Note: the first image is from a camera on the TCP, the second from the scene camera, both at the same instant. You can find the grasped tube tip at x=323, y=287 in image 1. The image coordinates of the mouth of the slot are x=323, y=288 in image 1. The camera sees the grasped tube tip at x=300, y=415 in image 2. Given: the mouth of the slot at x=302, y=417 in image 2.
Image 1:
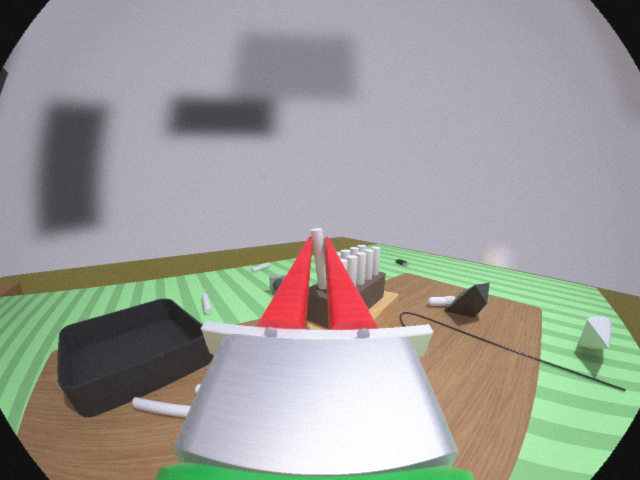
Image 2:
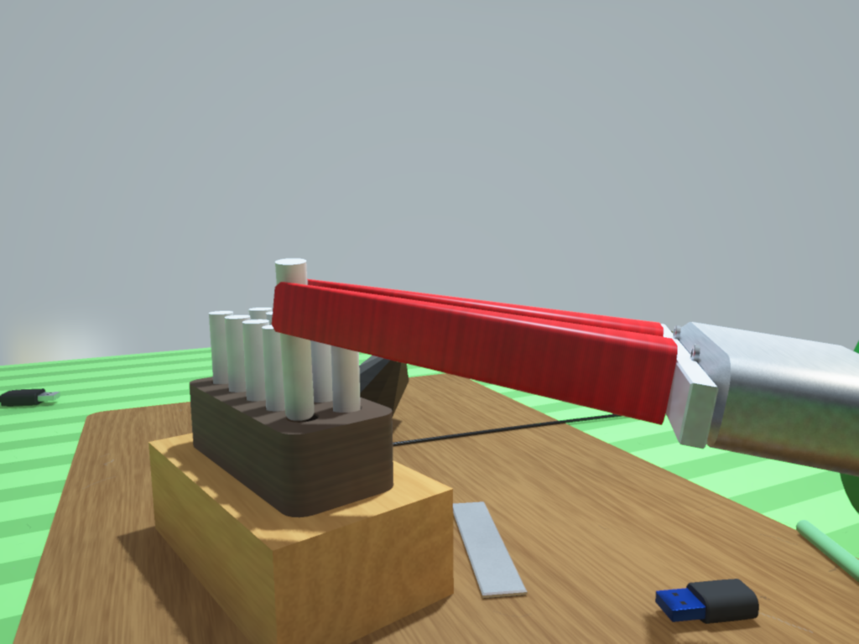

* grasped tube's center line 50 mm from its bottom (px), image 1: x=317, y=234
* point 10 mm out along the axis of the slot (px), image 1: x=324, y=278
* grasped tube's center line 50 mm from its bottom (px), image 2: x=291, y=275
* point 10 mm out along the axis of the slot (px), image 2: x=301, y=389
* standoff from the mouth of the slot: 0.8 mm
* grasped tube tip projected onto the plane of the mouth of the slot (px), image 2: x=300, y=417
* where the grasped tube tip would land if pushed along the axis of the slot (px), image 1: x=323, y=288

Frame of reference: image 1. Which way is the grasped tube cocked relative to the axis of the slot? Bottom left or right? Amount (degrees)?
right, 7.9°

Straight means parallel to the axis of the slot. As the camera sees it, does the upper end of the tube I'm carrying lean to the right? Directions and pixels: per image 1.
No

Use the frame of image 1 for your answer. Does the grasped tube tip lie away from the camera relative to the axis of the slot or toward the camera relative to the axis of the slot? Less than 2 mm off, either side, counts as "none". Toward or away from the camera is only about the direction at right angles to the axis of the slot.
none

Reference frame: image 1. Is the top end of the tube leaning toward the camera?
Yes

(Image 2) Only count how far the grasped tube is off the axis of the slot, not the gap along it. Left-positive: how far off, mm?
0.9 mm
